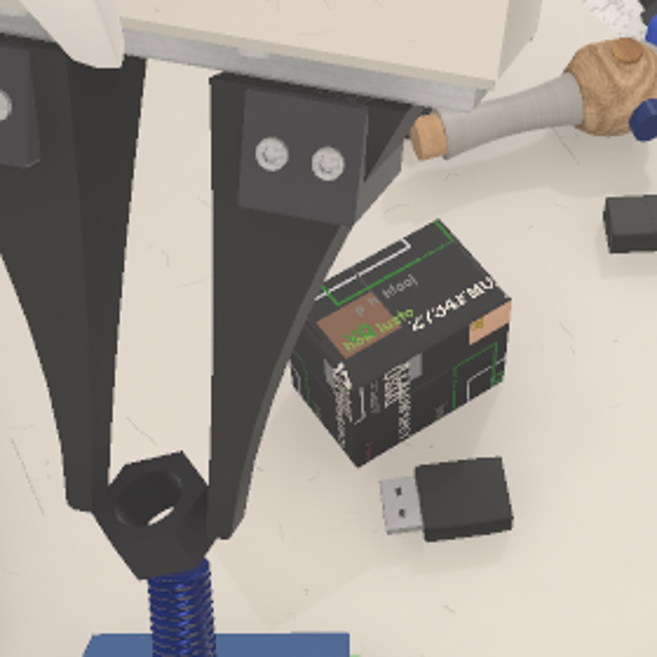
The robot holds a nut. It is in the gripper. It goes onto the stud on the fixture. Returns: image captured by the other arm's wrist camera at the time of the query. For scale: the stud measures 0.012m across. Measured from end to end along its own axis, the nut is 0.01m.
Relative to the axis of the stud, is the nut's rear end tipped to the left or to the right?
left
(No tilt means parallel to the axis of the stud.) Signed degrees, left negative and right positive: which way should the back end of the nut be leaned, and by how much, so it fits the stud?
+21.3°
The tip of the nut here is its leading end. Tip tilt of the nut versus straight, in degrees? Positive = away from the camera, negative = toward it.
+24.6°
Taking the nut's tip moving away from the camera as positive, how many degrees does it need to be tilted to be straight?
-24.6°
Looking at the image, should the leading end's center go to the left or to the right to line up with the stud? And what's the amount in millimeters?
0 mm
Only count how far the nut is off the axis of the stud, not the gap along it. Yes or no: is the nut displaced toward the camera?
Yes
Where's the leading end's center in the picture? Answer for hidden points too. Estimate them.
(172, 533)
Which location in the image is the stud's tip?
(178, 564)
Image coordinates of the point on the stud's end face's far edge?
(177, 551)
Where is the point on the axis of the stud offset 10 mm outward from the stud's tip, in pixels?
(174, 514)
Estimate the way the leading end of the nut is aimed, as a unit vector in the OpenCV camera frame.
[0.27, 0.61, 0.74]
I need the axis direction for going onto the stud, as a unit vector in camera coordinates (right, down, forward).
[0.00, 0.93, 0.38]
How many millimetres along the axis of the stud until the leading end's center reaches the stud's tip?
7 mm
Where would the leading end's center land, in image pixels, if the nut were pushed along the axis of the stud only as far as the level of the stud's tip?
(175, 568)
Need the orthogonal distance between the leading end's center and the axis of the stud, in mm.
2 mm
